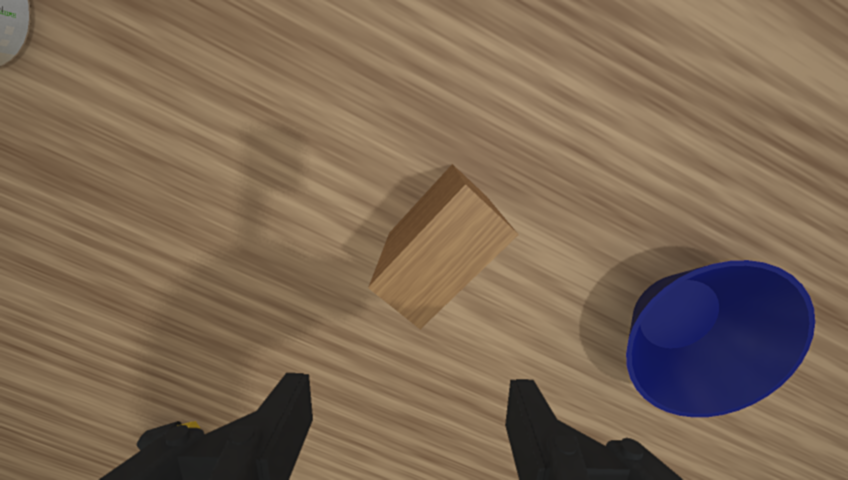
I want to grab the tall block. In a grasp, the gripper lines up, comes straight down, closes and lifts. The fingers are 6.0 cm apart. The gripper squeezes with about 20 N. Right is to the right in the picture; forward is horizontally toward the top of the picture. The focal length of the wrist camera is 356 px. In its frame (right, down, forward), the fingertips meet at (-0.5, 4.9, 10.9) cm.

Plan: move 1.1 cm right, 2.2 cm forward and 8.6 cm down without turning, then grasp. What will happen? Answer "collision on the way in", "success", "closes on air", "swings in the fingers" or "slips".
success

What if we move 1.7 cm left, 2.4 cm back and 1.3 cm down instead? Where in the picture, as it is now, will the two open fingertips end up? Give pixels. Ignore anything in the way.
(282, 425) and (447, 430)
